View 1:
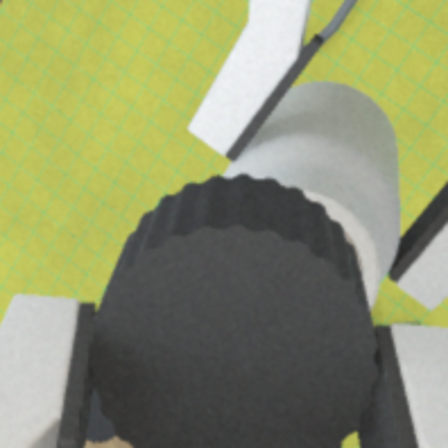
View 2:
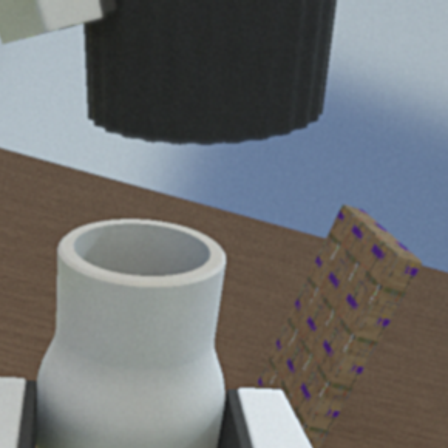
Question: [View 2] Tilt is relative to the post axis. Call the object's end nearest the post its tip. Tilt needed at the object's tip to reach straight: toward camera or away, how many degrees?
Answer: Toward, 3°
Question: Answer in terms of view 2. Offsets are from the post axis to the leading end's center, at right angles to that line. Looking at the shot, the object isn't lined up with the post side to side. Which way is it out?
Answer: Right
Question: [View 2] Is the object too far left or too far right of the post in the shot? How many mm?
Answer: Right, 6.3 mm
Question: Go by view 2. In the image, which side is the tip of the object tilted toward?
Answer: Right
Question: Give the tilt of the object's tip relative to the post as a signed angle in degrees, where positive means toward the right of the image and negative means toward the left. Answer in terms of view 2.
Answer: +5°
